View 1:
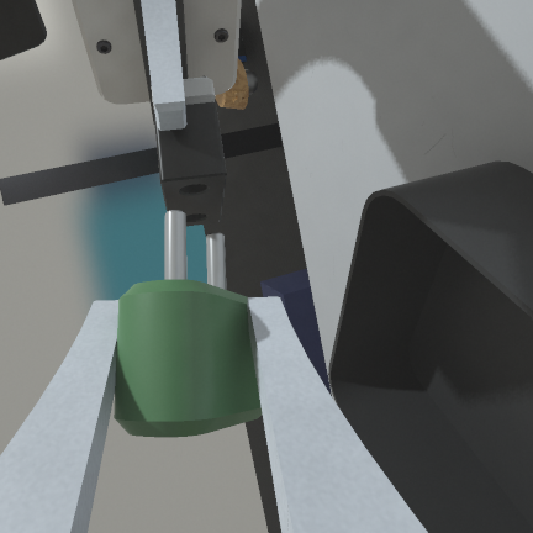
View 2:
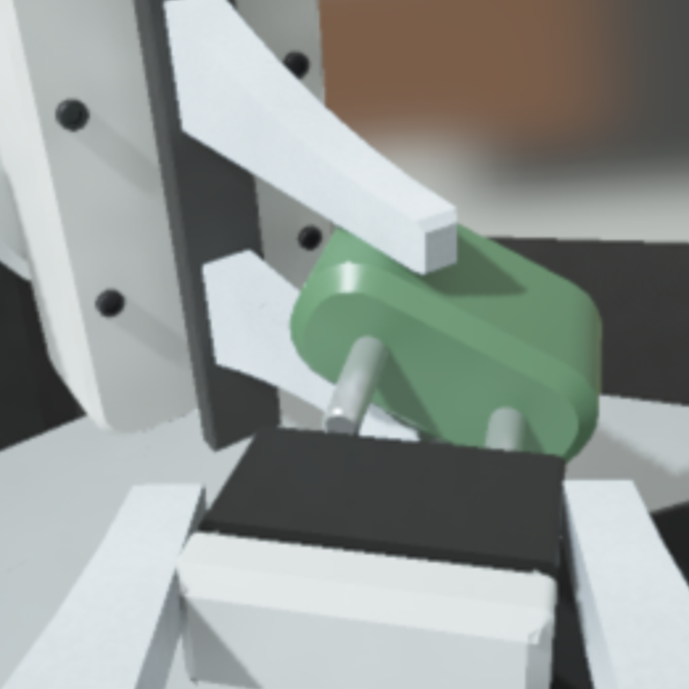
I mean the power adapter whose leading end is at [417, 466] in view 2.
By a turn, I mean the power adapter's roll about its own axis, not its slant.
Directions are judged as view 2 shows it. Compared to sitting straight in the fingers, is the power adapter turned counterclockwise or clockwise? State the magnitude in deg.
27 degrees clockwise
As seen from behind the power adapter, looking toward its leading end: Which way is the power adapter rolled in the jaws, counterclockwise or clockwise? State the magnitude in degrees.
27 degrees counterclockwise
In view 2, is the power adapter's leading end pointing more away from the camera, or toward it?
toward
